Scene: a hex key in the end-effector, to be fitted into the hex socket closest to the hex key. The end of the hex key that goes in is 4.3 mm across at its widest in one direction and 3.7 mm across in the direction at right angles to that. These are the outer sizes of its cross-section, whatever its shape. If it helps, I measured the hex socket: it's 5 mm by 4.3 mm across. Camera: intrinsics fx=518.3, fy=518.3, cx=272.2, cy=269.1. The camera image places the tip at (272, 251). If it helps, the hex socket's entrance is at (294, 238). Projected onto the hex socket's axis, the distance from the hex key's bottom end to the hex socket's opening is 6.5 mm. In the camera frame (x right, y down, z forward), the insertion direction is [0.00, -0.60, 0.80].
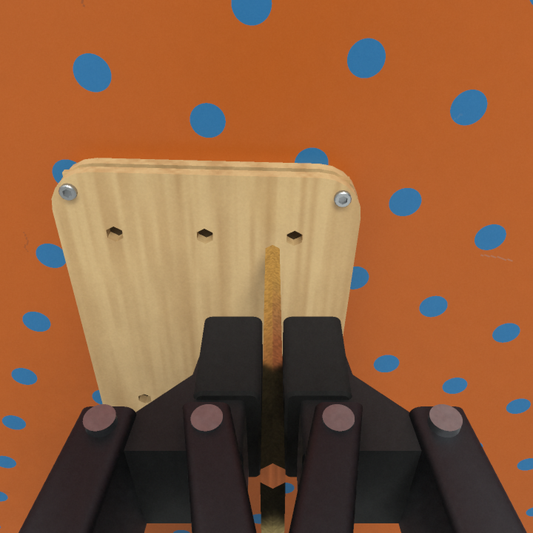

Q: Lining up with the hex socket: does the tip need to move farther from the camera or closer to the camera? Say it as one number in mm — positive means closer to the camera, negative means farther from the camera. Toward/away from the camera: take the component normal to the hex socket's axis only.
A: -0.4
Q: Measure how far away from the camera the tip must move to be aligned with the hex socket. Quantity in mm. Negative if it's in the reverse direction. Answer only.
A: 0.4
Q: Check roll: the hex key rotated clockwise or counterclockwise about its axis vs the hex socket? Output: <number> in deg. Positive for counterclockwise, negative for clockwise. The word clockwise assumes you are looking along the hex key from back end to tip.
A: 2
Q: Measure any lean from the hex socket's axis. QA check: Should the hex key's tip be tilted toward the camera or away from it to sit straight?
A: The tip should be tilted 4° toward the camera.
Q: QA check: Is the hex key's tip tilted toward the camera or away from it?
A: The tip is tilted 4° away from the camera.
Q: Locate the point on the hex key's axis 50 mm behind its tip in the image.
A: (272, 391)
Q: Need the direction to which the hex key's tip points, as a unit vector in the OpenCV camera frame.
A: [0.00, -0.54, 0.84]
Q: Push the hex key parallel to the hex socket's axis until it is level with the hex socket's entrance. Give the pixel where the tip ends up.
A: (272, 237)
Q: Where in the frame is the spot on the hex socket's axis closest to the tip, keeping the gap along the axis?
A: (295, 251)
